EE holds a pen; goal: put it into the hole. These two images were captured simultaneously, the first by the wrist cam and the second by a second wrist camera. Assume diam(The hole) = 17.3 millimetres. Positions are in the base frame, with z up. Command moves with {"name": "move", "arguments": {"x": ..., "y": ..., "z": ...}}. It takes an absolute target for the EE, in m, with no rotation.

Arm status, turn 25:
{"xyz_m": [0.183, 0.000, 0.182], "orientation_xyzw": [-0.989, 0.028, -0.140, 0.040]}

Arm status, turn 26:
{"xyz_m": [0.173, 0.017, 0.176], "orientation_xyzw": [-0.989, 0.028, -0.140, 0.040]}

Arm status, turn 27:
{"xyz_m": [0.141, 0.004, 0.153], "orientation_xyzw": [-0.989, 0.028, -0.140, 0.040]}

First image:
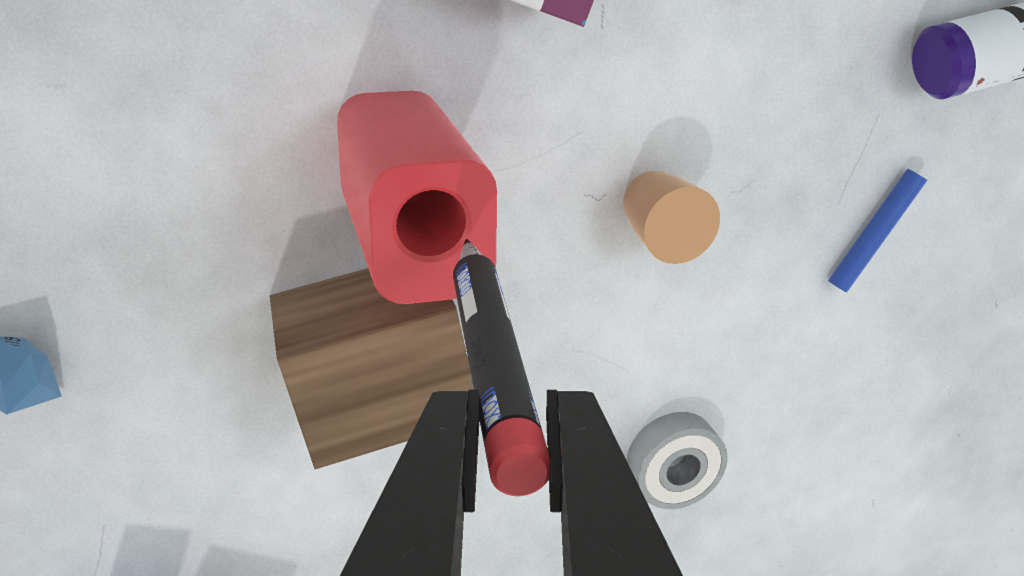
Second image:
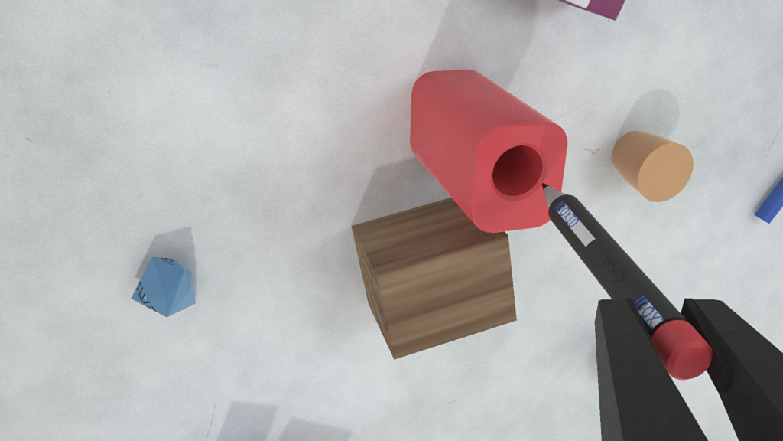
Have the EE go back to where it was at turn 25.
{"name": "move", "arguments": {"x": 0.183, "y": 0.000, "z": 0.182}}
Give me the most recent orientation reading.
[-0.989, 0.028, -0.140, 0.040]
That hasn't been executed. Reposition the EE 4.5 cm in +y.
{"name": "move", "arguments": {"x": 0.141, "y": 0.049, "z": 0.153}}
